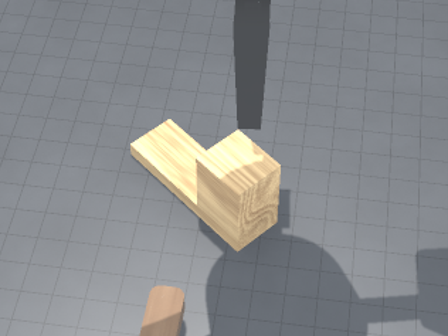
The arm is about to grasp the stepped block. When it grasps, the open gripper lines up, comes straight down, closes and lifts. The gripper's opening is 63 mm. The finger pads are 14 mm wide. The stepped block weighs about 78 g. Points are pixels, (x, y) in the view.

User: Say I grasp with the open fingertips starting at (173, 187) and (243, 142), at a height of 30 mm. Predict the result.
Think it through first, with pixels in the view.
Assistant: Way in: clear.
Between the pads: nothing. They close 3 mm to the side of it.
Answer: The fingers miss it, and close on air.
